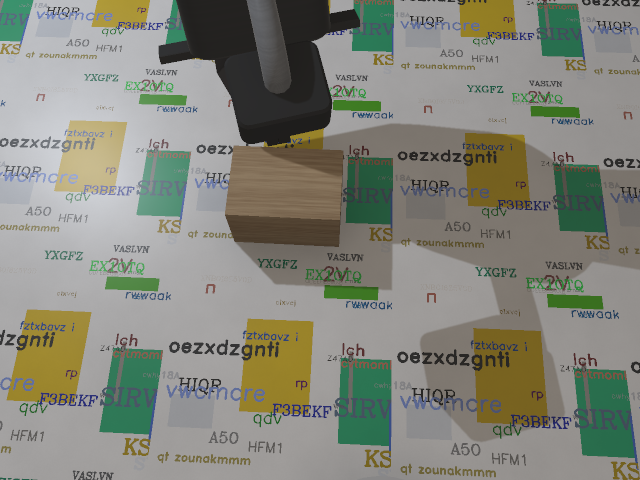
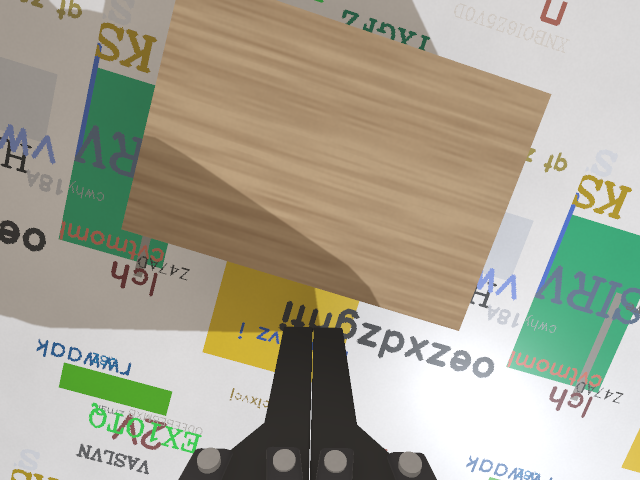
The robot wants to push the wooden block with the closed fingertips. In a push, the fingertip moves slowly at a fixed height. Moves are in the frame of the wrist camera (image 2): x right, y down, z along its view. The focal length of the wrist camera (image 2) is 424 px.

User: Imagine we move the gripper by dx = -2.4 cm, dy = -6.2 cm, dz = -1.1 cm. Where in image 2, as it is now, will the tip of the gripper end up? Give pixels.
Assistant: (223, 131)

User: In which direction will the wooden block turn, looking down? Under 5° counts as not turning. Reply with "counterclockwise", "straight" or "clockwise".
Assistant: clockwise
